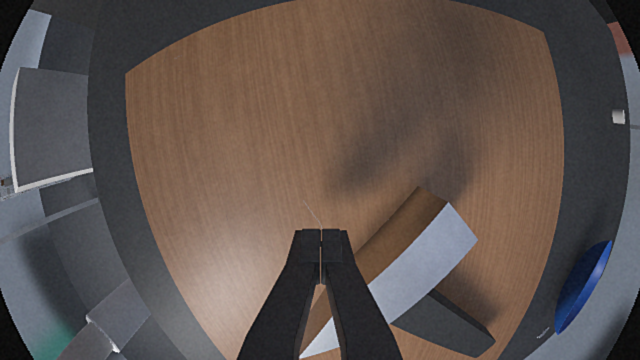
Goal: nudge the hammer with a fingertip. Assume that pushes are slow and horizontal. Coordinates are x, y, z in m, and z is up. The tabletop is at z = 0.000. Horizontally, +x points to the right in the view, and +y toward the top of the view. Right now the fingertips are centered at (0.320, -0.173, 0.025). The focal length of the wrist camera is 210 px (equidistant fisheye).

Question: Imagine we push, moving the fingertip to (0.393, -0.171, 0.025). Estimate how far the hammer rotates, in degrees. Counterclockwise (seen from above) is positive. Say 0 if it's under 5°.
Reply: -29
